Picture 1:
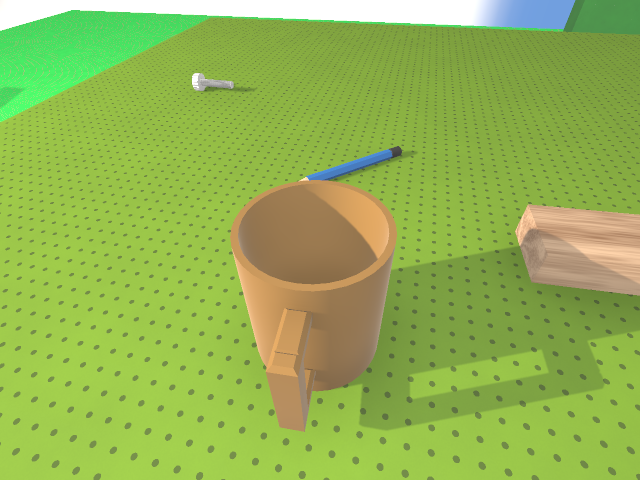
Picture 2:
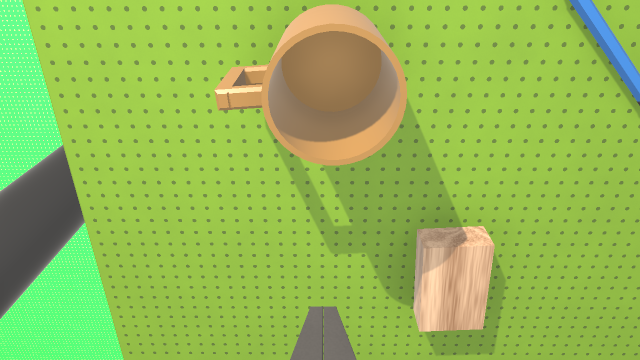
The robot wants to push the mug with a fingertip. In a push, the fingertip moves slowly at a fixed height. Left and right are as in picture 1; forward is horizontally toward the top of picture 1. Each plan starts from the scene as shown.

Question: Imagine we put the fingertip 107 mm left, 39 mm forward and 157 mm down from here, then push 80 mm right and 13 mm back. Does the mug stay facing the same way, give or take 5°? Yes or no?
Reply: No

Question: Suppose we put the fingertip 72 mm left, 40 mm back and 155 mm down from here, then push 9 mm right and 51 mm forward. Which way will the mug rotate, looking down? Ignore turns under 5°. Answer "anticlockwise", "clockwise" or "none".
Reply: clockwise

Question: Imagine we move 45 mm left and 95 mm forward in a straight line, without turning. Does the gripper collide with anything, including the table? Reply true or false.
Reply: false

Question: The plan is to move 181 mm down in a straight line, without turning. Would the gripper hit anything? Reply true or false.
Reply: true

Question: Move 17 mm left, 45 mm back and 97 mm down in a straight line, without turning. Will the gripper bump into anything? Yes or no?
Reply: No
